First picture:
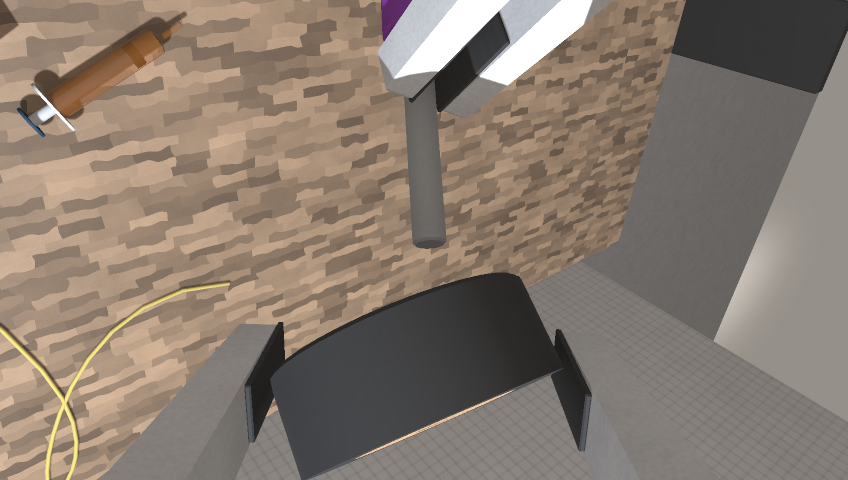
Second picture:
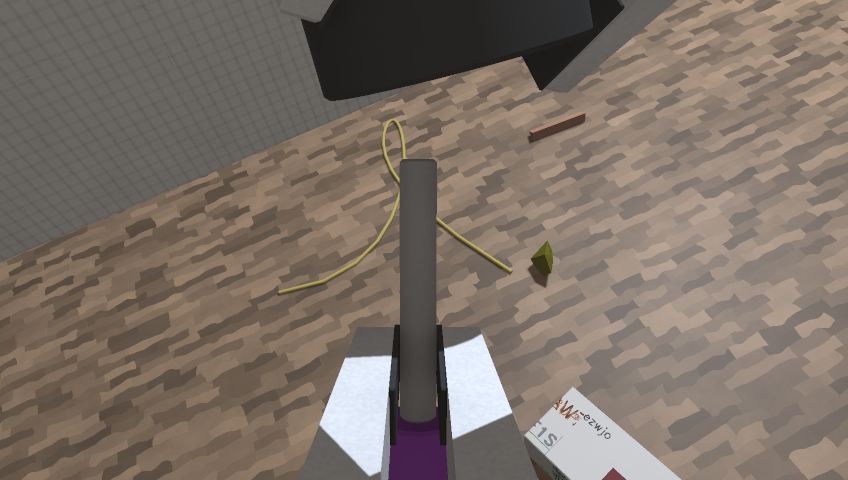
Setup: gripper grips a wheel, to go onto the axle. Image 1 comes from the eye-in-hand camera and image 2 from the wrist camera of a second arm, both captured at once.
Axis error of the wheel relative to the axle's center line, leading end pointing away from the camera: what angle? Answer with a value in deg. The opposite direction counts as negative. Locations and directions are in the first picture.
1

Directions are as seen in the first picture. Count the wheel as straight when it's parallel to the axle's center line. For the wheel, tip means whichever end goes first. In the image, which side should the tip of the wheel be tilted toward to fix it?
Right

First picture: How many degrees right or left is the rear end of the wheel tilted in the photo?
19° right.

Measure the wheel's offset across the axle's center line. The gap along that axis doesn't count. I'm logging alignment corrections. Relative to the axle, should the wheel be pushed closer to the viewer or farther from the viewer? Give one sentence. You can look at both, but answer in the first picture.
It should be pushed farther from the viewer.

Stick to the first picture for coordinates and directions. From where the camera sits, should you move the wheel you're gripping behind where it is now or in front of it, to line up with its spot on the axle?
Behind
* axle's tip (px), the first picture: (429, 244)
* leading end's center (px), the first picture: (398, 330)
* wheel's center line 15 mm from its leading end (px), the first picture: (430, 410)
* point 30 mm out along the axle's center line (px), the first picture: (440, 405)
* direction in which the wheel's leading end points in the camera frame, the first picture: [-0.38, -0.88, 0.29]
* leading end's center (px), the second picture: (455, 66)
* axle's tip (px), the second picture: (418, 159)
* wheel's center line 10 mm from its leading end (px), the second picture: (442, 8)
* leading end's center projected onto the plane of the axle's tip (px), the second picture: (454, 160)
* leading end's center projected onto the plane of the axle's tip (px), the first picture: (393, 243)
